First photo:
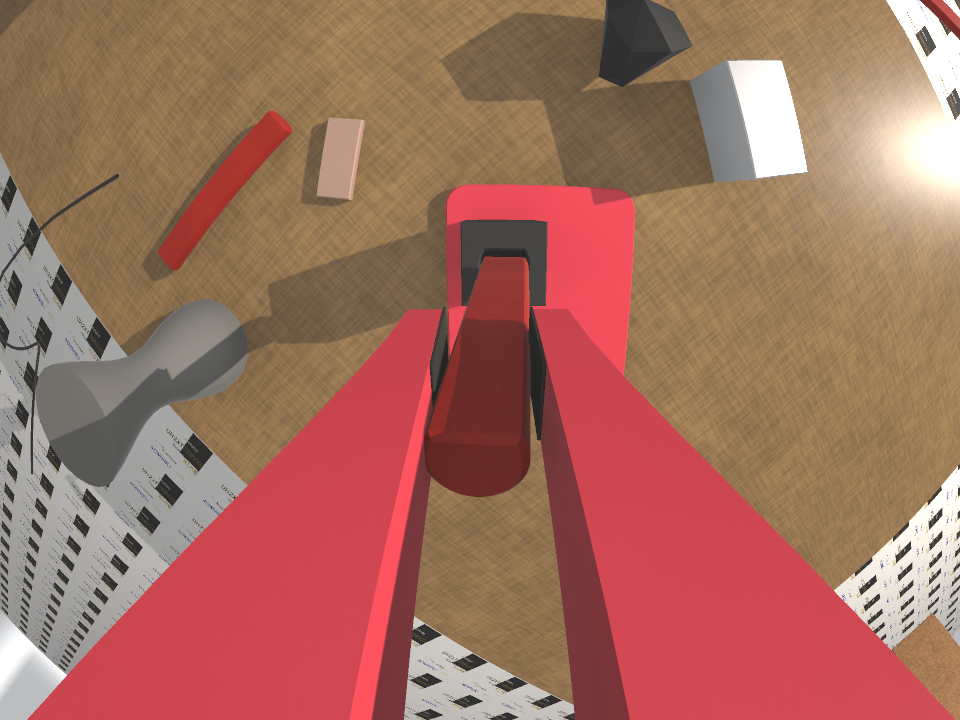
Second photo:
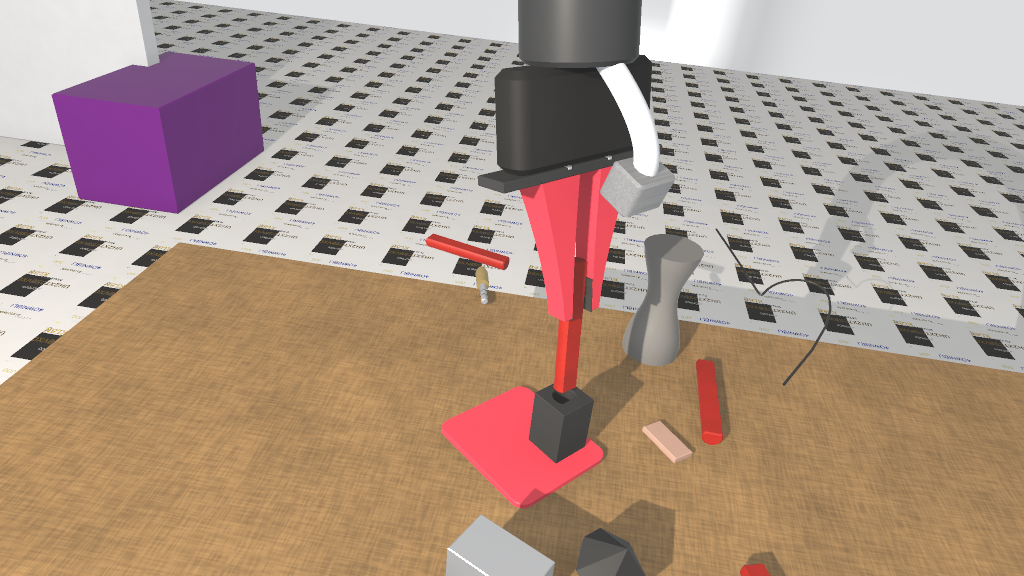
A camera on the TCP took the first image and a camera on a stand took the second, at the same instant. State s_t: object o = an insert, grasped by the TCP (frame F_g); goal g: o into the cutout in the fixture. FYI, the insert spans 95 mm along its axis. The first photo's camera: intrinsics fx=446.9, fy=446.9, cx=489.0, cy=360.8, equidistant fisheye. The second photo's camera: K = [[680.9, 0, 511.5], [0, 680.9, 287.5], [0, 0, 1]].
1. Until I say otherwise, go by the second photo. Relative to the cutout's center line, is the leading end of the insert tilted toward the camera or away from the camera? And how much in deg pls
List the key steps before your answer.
If it were straight, the insert would be seen about 51° from end-on
It's seen about 60° from end-on
Its back end leans 60 - 51 = 9° away from the camera, so its leading end points toward the camera
Answer: toward, 9°
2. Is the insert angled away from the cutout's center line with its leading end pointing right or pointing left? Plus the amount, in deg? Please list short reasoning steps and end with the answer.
Leading end at (564, 388)
50 mm back along its center line: (570, 323)
If it were straight, that would be at (574, 329)
The difference has a component of 5.4 px left
At about 1.52 px/mm, that's 5.4 / 1.52 = 3.6 mm
Its back end leans asin(3.6 / 50) = 4° that way, so its leading end points right
Answer: right, 4°
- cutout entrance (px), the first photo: (504, 264)
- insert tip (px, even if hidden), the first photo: (504, 269)
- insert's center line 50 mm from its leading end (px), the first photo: (495, 331)
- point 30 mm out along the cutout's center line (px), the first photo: (508, 276)
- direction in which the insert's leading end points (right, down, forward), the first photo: [0.08, -0.47, 0.88]
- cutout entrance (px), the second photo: (564, 396)
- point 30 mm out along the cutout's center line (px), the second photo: (570, 362)
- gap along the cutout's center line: 6.0 mm
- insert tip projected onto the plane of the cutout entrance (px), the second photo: (563, 395)
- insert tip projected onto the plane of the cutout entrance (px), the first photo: (504, 267)
